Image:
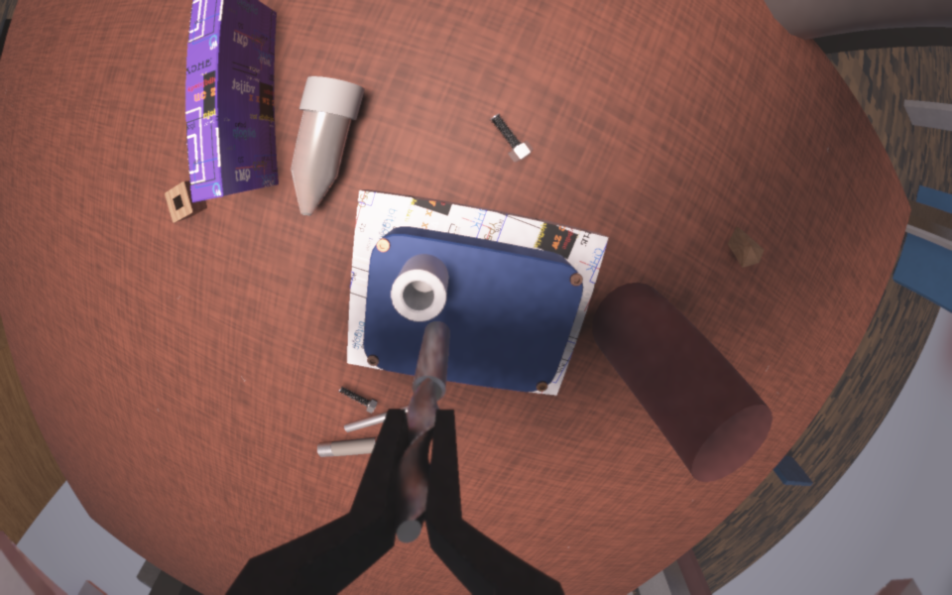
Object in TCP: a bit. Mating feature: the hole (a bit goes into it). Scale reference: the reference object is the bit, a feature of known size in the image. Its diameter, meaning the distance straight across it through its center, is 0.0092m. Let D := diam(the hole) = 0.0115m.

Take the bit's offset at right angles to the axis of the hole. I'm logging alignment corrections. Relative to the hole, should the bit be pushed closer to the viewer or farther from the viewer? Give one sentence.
It should be pushed closer to the viewer.
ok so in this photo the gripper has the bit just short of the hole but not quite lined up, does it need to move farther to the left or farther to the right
farther to the left
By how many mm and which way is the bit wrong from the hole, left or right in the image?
9.6 mm right
